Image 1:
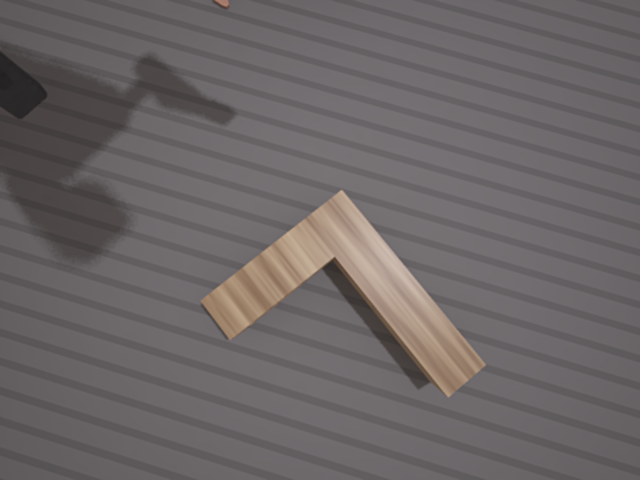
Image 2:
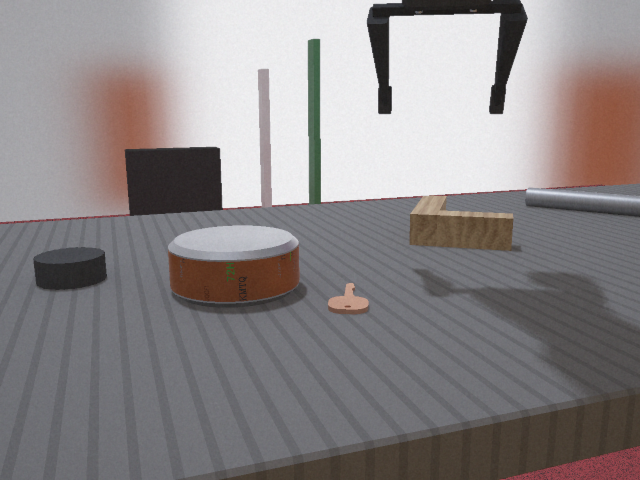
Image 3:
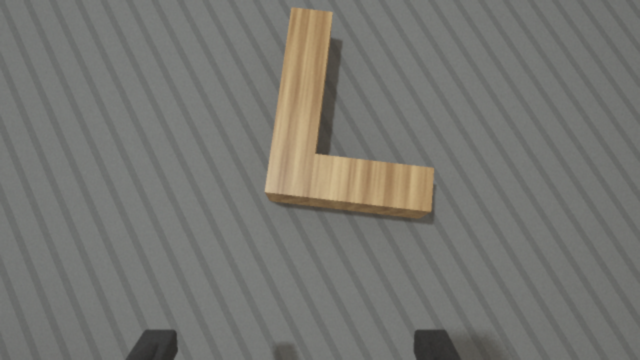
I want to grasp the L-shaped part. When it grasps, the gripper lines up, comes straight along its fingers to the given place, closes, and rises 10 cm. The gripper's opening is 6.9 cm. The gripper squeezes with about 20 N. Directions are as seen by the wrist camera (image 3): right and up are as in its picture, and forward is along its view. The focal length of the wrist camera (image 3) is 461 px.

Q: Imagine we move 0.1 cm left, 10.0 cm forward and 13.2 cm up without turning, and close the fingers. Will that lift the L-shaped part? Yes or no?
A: No

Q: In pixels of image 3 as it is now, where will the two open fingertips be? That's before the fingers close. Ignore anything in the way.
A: (237, 13) and (372, 14)
